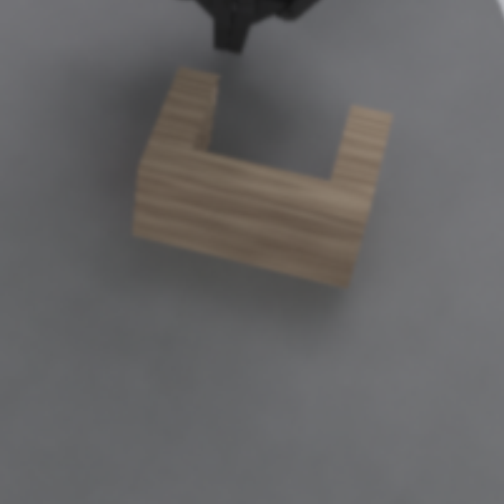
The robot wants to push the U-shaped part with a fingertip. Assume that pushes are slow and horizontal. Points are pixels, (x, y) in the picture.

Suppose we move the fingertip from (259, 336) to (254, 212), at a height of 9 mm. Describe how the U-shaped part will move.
It slides along with almost no turn.
